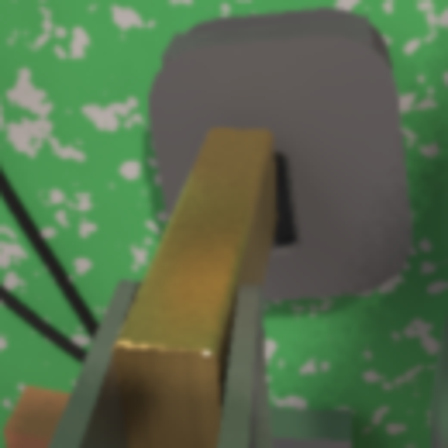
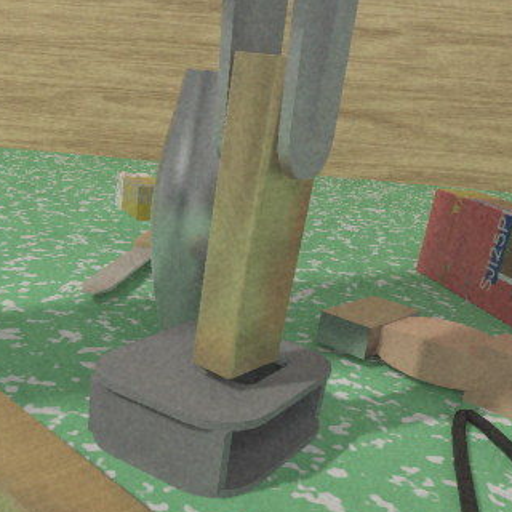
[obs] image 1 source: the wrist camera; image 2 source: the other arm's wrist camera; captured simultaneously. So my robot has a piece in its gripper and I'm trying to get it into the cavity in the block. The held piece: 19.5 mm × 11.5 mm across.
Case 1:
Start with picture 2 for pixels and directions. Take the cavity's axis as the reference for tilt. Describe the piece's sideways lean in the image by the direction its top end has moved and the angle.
Right, 2°

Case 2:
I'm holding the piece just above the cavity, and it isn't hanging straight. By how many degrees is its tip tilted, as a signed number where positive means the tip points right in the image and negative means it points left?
-2°

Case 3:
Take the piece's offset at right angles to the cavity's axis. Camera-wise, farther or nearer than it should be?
Nearer

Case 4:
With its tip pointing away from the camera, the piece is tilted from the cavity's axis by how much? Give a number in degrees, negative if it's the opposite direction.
+1

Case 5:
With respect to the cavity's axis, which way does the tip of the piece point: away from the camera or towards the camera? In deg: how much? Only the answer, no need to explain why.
1 deg away

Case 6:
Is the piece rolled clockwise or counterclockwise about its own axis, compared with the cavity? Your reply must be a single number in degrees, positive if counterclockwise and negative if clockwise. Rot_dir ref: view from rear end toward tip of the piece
-6

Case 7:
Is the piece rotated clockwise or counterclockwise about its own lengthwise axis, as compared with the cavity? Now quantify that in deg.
6 deg clockwise

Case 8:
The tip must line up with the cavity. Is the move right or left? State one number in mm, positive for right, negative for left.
+2.9

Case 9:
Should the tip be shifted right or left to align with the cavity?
right
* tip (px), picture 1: (242, 177)
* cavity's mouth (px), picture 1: (255, 206)
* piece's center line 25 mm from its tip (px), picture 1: (220, 249)
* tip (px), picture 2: (235, 360)
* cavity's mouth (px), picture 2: (247, 363)
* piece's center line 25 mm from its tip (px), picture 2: (253, 254)
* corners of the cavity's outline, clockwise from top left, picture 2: (202, 367), (247, 345), (290, 360), (248, 384)
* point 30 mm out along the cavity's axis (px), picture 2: (266, 241)
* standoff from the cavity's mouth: 3.6 mm
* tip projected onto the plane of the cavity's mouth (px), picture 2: (233, 374)
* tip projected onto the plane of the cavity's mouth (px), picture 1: (244, 168)
